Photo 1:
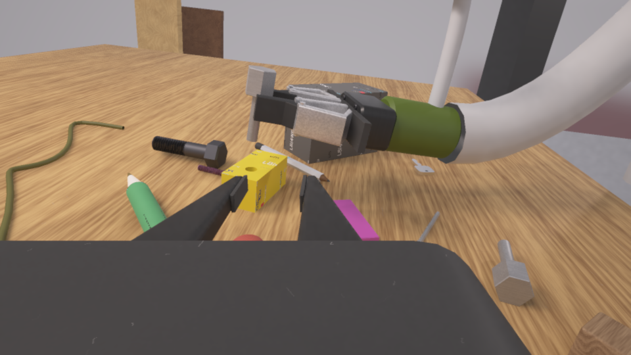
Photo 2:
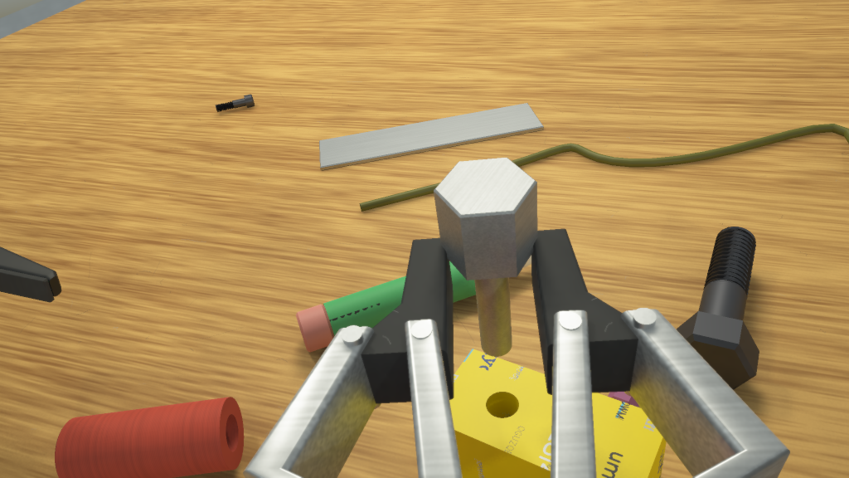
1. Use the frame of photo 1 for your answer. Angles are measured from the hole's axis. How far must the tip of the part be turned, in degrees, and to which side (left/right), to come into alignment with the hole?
6 degrees, right

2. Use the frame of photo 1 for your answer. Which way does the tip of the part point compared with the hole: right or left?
Left

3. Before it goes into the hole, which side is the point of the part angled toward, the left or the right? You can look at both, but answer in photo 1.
It's angled toward the left.
